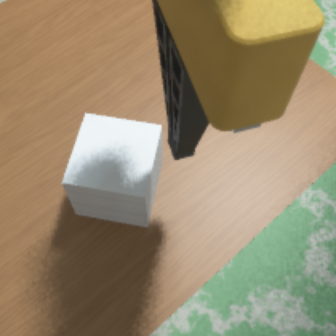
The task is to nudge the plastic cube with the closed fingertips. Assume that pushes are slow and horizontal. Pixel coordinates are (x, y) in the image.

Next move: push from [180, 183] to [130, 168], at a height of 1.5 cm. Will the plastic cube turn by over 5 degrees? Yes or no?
Yes
